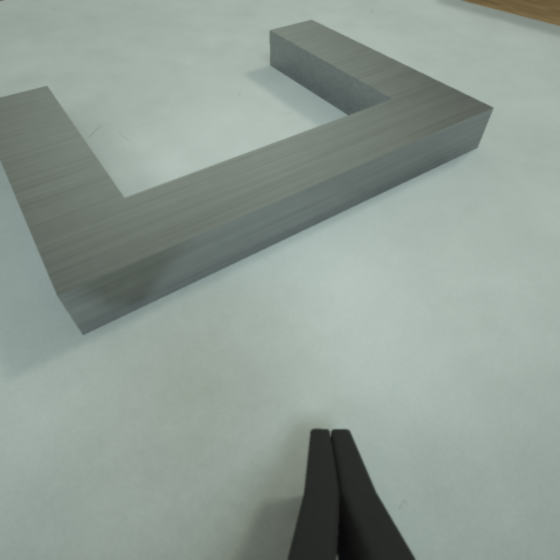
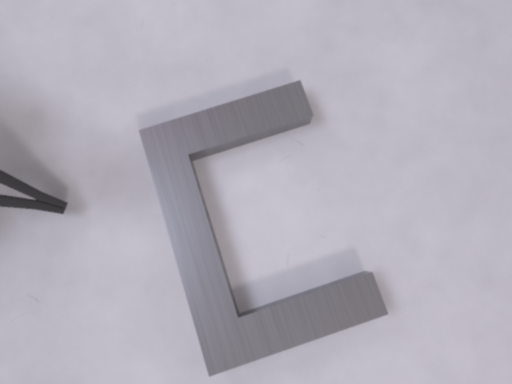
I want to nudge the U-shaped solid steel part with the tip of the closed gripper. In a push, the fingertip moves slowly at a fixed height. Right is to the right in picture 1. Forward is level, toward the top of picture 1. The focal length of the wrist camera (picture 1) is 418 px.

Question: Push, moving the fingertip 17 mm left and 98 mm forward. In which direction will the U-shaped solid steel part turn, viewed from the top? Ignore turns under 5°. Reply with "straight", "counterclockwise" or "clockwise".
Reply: straight

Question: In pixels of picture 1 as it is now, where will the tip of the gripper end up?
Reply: [260, 182]

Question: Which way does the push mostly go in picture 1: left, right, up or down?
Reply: up
